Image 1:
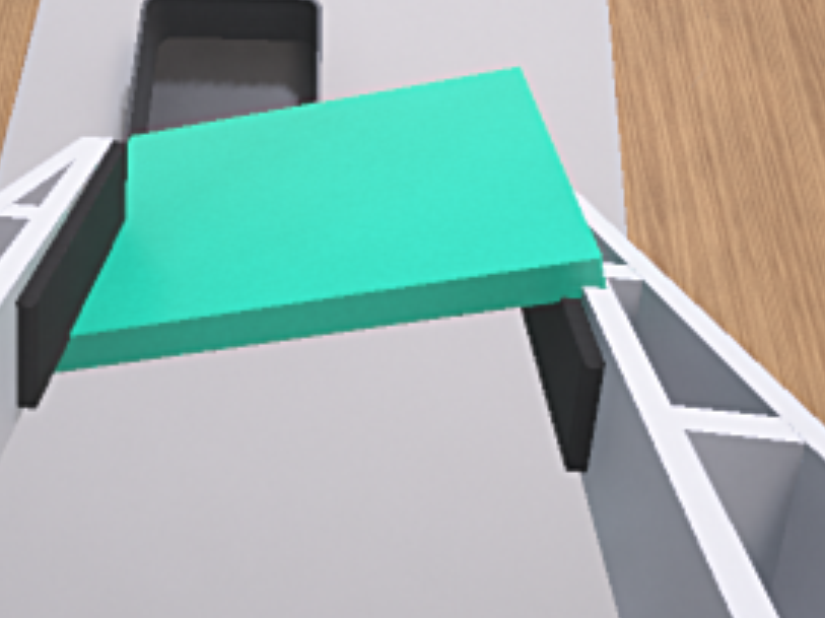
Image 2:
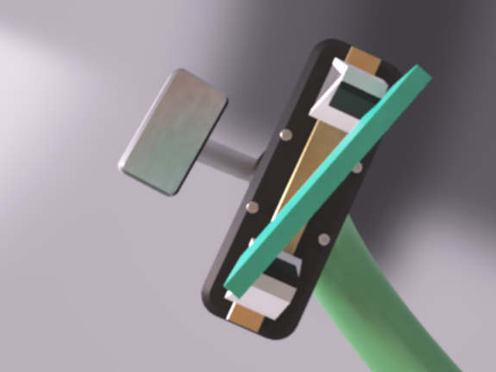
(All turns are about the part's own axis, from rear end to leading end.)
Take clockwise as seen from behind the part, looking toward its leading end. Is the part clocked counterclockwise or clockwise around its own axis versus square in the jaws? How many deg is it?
counterclockwise, 17 deg
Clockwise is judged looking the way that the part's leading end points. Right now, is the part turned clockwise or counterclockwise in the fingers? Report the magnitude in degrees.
counterclockwise, 17 deg
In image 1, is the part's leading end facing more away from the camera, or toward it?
away
